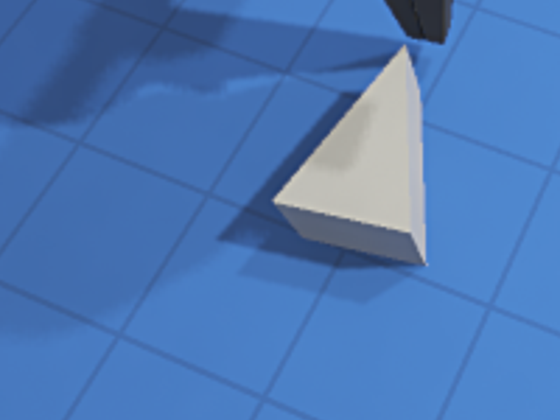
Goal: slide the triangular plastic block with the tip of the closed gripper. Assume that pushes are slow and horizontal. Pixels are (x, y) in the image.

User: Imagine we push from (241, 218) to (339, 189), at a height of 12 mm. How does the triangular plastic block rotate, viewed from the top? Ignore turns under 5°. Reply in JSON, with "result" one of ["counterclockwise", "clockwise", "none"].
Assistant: {"result": "counterclockwise"}
